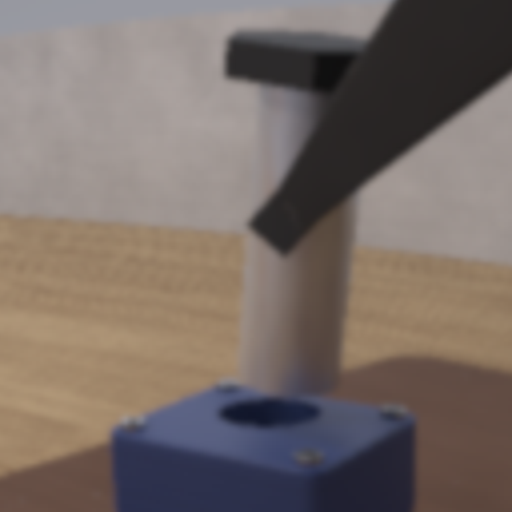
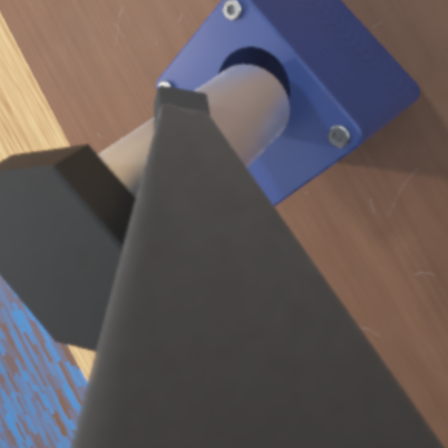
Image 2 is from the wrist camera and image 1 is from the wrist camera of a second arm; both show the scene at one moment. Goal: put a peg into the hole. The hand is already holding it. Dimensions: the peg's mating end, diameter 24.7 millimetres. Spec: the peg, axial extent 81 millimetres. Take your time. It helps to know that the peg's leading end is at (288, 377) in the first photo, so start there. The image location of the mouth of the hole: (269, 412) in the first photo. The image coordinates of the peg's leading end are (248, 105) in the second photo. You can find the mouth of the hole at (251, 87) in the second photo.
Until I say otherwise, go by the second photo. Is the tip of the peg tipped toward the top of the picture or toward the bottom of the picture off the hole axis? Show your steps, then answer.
Tip at (248, 105)
50 mm back along its center line: (152, 185)
If it were straight, that would be at (135, 154)
The difference has a component of 35.2 px toward the bottom of the picture
At about 4.51 px/mm, that's 35.2 / 4.51 = 7.8 mm
Its rear end leans asin(7.8 / 50) = 9° that way, so its tip points toward the top of the picture
=> Up

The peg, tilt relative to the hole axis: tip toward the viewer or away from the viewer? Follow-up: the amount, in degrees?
Away, 1°

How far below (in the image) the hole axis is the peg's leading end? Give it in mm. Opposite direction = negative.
+4.5

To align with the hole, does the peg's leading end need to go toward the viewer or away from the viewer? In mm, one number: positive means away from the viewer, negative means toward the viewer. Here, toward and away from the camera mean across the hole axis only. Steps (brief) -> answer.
The second photo: tip at (248, 105), hole at (251, 87)
The first photo: tip at (288, 377), hole at (269, 412)
Let g be the gap along the axis, d the offset away from the second photo's camera, and s the offset downward in the second photo
s ≈ 4.5 mm
In the second photo it looks 2.5 mm out along the axis: 0.52 g + 0.85 d - 0.02 s = 2.5
In the first photo it looks 8.3 mm out along the axis: 0.96 g - 0.17 d - 0.23 s = 8.3
Solving: g = 9.3 mm, d = -2.6 mm
=> +2.6

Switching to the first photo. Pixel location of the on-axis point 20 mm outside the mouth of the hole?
(267, 332)

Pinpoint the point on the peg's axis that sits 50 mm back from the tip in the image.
(306, 174)

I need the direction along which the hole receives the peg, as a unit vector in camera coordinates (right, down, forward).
[0.04, 0.92, 0.38]

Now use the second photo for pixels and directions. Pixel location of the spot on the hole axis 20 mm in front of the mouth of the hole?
(216, 101)

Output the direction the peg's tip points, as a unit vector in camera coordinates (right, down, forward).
[0.56, -0.40, 0.72]

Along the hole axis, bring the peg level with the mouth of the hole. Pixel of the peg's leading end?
(264, 98)

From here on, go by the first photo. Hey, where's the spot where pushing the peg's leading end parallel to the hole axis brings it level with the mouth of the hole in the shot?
(289, 414)
